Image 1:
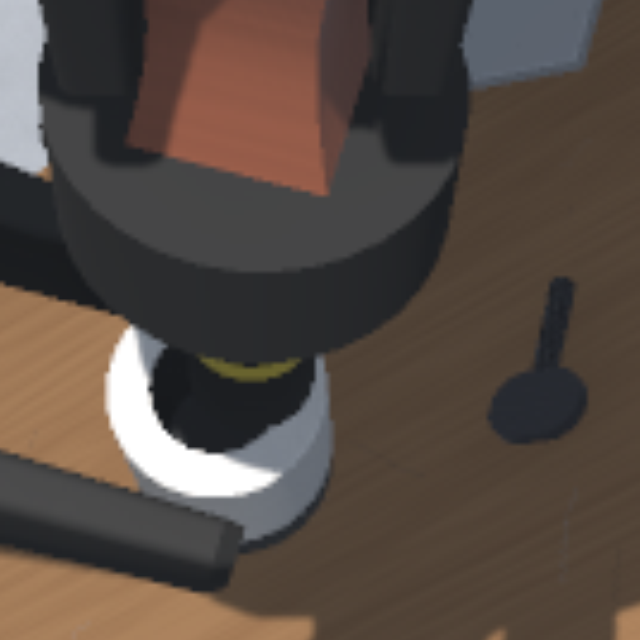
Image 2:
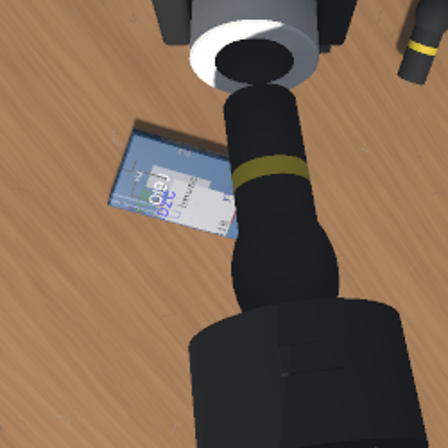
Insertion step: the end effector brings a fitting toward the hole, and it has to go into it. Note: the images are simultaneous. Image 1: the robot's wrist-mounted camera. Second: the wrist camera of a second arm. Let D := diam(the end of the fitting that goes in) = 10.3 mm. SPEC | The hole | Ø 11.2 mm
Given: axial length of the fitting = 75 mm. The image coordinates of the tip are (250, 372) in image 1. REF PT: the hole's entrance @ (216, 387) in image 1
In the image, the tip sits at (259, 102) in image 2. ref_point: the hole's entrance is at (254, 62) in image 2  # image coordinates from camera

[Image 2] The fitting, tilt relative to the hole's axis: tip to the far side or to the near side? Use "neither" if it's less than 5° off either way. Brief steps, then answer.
Tip at (259, 102)
30 mm back along its center line: (290, 312)
If it were straight, that would be at (261, 311)
The difference has a component of 2.4 px to the far side
At about 2.74 px/mm, that's 2.4 / 2.74 = 0.9 mm
Its tail end leans asin(0.9 / 30) = 2° that way, so its tip points to the near side
Answer: neither

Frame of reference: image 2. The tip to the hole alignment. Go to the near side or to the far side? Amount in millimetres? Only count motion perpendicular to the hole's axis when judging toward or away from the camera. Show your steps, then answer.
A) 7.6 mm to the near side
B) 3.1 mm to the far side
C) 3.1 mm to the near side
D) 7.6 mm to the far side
Image 2: tip at (259, 102), hole at (254, 62)
Image 1: tip at (250, 372), hole at (216, 387)
Let g be the gap along the axis, d the offset away from image 2's camera, and s the offset to the right in image 2
s ≈ 0.6 mm
In image 2 it looks 5.7 mm out along the axis: 0.82 g + 0.58 d = 5.7
In image 1 it looks 3.0 mm across the axis (right is positive): 0.87 d + 0.49 s = 3.0
Solving: g = 4.8 mm, d = 3.1 mm
Answer: C

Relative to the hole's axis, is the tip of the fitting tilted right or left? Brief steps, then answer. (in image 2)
Tip at (259, 102)
30 mm back along its center line: (290, 312)
If it were straight, that would be at (261, 311)
The difference has a component of 30.0 px right
At about 8.26 px/mm, that's 30.0 / 8.26 = 3.6 mm
Its tail end leans asin(3.6 / 30) = 7° that way, so its tip points left
Answer: Left
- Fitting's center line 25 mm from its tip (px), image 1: (252, 238)
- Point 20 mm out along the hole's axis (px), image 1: (197, 314)
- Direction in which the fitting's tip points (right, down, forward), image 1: [-0.01, 0.46, 0.89]
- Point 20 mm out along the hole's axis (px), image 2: (255, 189)
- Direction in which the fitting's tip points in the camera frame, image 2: [-0.12, -0.83, 0.54]
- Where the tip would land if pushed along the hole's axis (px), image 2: (258, 74)
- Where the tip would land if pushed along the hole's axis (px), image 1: (254, 388)

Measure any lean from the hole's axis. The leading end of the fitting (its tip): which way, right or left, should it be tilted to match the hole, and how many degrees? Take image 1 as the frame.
Right, 5°

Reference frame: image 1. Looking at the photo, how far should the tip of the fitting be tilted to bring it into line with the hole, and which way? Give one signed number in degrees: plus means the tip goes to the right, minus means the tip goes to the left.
5°
